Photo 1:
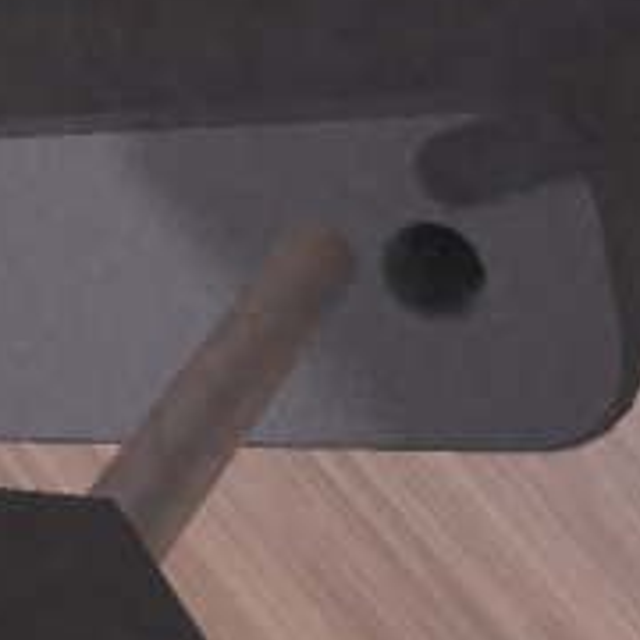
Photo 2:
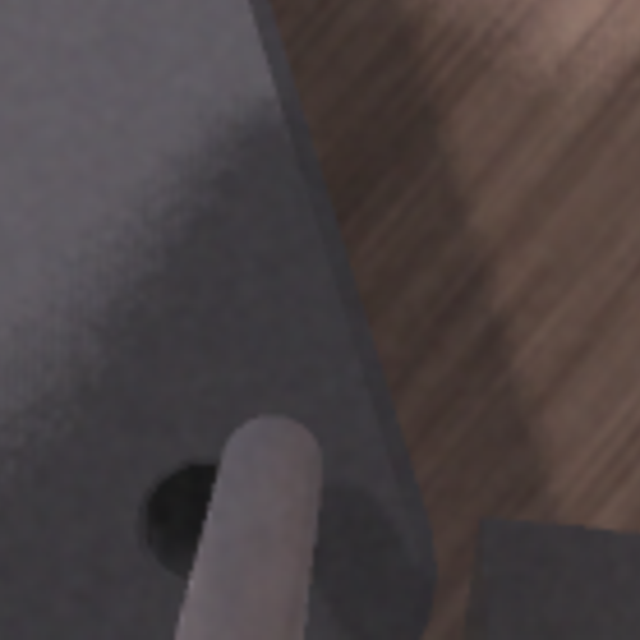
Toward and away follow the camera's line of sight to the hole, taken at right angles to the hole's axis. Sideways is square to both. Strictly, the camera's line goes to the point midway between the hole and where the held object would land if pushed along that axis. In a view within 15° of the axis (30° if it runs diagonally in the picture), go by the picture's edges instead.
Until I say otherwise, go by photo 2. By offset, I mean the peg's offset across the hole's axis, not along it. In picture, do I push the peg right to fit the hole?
No

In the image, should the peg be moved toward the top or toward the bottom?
Bottom

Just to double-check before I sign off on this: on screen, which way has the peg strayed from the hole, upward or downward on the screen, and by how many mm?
Upward, 4.3 mm

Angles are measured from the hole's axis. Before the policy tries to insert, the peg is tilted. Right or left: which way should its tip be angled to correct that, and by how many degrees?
Left, 5.1 degrees
